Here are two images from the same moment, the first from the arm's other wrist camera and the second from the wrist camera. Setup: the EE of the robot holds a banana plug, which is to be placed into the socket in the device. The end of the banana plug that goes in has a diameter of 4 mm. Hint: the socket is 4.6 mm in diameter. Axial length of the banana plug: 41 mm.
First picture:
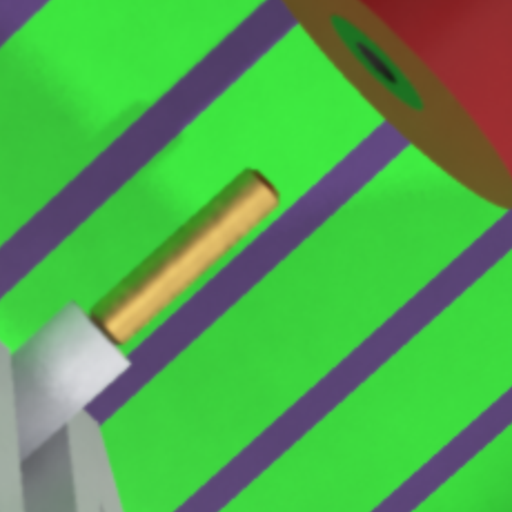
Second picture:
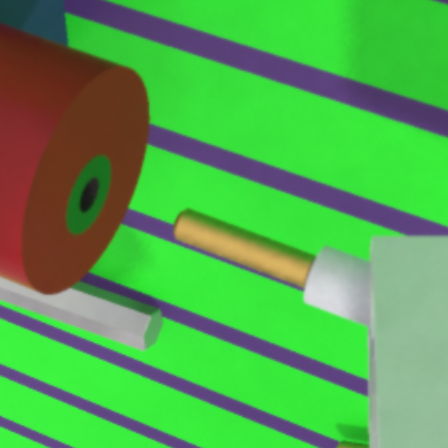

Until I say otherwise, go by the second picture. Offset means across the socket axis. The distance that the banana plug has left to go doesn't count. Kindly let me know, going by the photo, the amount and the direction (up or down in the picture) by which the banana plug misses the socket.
Up, 0.7 mm
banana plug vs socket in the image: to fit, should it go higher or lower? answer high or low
low
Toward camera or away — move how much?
1.2 mm away from the camera.
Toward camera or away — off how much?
1.2 mm toward the camera.
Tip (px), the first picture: (267, 181)
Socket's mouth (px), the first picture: (376, 62)
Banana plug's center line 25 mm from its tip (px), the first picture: (37, 388)
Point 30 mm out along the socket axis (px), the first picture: (95, 315)
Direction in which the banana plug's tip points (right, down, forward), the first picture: [0.73, -0.68, -0.09]
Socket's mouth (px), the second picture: (89, 194)
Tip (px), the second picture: (178, 222)
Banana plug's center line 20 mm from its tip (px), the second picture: (332, 280)
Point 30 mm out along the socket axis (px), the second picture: (312, 279)
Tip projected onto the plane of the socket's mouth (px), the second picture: (87, 187)
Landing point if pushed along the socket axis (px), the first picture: (386, 74)
